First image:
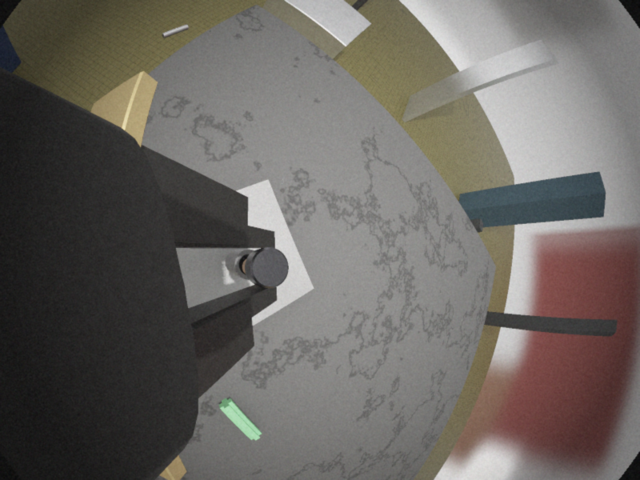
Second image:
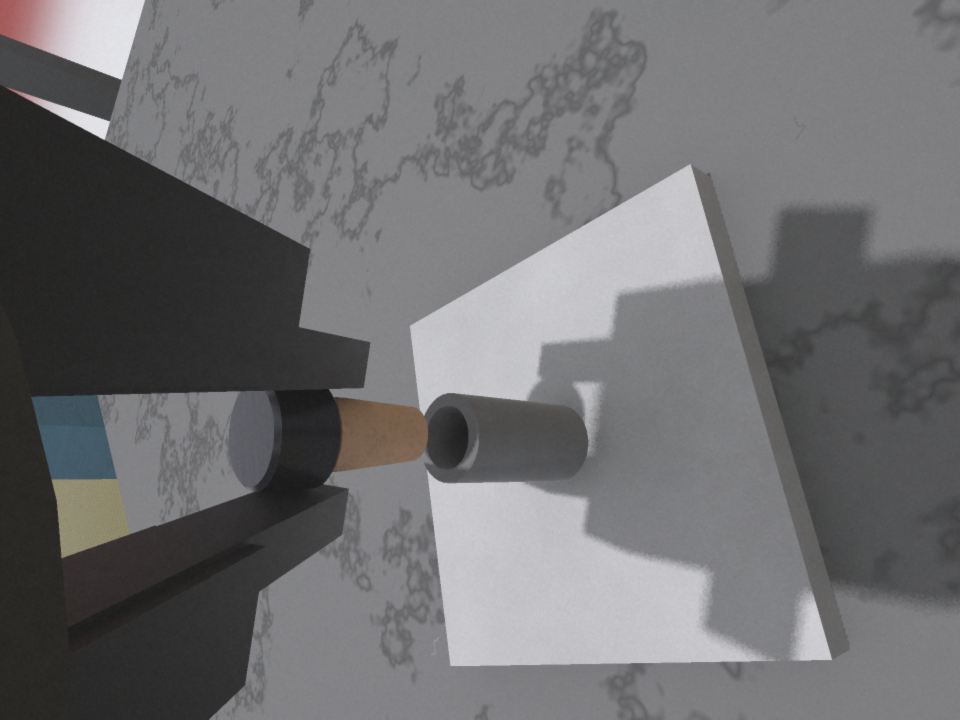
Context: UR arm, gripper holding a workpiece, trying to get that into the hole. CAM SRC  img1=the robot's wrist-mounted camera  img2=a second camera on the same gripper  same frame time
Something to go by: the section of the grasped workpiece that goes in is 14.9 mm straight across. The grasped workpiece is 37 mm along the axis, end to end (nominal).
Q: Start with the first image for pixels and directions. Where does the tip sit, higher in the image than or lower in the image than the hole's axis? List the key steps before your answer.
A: Tip at (251, 266), hole at (249, 264)
Gap along the axis ≈ 12.4 mm
Pushed straight in, it lands at (246, 265)
Its miss has a component of 1.2 px toward the bottom of the picture
Scale that way ≈ 1.44 px/mm
Offset = 1.2 / 1.44 = 0.8 mm
Answer: Lower

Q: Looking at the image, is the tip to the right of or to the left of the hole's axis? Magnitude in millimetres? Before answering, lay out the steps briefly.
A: Tip at (251, 266), hole at (249, 264)
Gap along the axis ≈ 12.4 mm
Pushed straight in, it lands at (246, 265)
Its miss has a component of 2.7 px left
Scale that way ≈ 1.37 px/mm
Offset = 2.7 / 1.37 = 2.0 mm
Answer: 2.0 mm left

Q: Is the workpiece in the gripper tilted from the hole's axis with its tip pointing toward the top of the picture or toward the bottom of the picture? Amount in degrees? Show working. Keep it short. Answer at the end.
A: Tip at (251, 266)
30 mm back along its center line: (266, 267)
If it were straight, that would be at (266, 270)
The difference has a component of 2.4 px toward the top of the picture
At about 1.88 px/mm, that's 2.4 / 1.88 = 1.3 mm
Its back end leans asin(1.3 / 30) = 2° that way, so its tip points toward the bottom of the picture
Answer: 2° down
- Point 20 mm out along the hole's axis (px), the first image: (257, 266)
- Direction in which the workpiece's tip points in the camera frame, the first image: [-0.53, 0.09, 0.84]
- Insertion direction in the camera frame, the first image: [-0.53, 0.05, 0.85]
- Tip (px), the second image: (411, 433)
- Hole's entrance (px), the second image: (446, 437)
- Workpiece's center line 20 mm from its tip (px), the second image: (331, 434)
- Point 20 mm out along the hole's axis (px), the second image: (377, 434)
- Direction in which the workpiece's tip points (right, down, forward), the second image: [0.72, 0.07, 0.69]
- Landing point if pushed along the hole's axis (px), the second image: (452, 435)

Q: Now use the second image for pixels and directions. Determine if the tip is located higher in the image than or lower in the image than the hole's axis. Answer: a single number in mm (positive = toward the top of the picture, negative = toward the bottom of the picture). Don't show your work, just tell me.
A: 0.5

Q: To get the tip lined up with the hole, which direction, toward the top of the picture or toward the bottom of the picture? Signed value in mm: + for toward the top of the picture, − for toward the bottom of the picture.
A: -0.5
